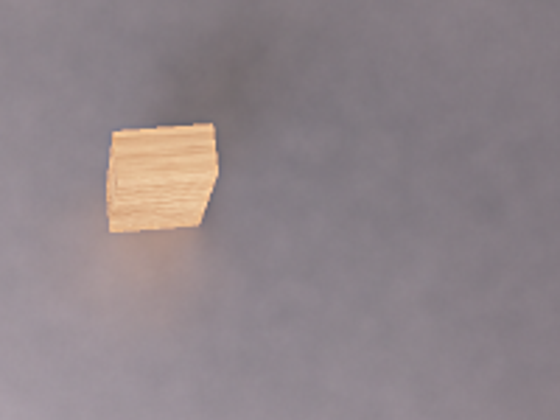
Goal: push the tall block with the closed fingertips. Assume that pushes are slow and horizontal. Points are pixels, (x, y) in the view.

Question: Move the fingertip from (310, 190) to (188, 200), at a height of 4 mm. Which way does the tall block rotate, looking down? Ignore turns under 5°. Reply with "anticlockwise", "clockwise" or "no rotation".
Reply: no rotation
